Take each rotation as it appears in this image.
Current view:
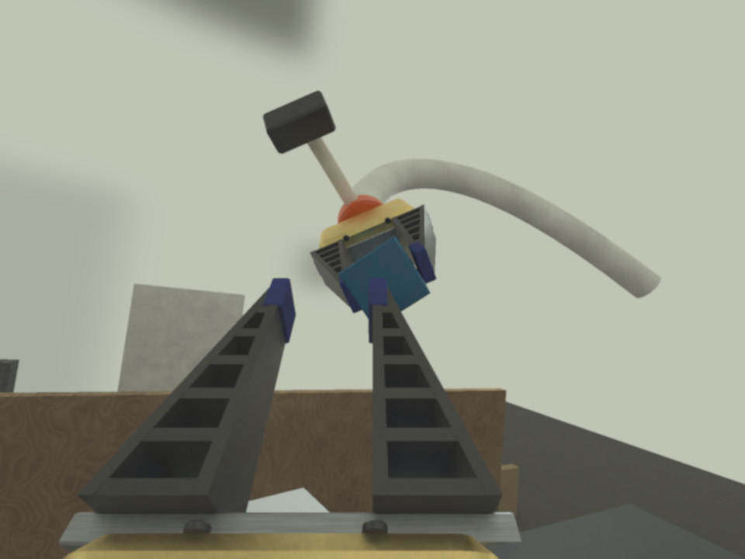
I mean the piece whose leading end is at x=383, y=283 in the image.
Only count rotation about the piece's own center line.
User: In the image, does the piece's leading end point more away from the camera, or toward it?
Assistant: Toward

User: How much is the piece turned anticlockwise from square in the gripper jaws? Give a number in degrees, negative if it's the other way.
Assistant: 11
